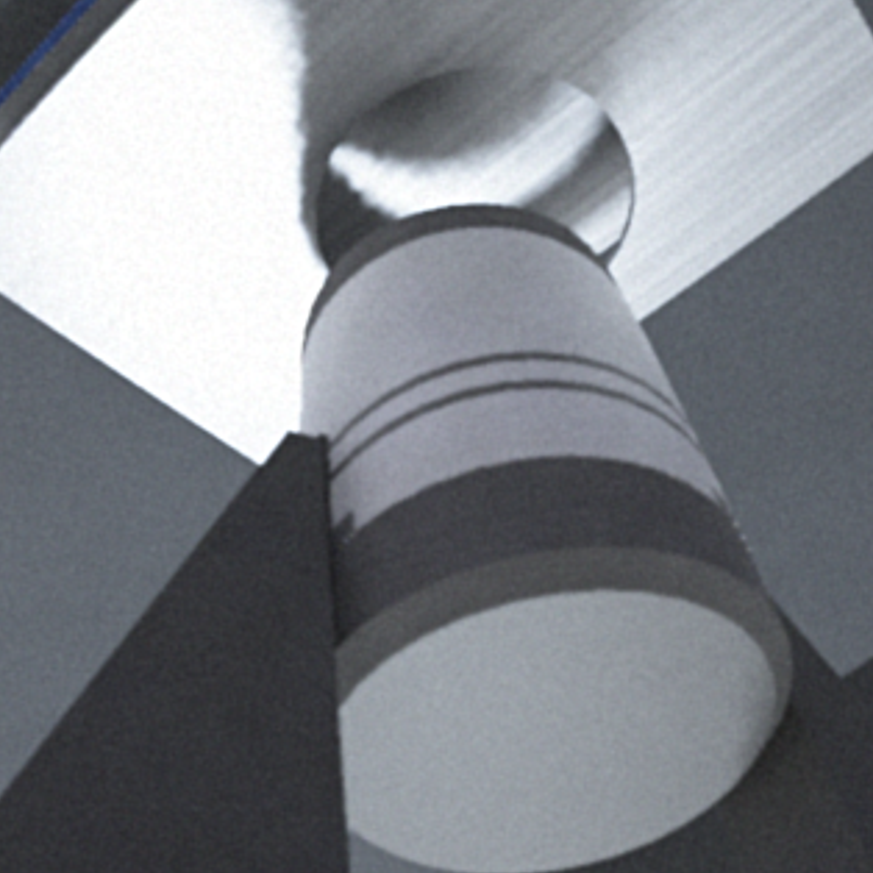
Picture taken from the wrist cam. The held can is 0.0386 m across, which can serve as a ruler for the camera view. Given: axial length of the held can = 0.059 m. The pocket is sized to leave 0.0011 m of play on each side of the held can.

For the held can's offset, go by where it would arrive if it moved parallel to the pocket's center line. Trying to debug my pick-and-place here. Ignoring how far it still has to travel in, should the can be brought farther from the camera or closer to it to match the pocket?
Closer

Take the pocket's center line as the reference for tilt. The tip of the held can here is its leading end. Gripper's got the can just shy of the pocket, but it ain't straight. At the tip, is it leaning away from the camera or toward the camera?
Away

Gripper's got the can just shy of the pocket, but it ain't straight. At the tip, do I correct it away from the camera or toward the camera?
Toward

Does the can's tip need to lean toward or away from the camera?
It needs to lean toward the camera.

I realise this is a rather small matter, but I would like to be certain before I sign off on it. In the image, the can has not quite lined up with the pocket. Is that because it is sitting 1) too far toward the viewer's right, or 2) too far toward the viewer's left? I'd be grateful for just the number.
2

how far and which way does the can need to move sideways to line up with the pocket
6 mm right

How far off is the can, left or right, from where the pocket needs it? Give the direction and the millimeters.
6 mm left
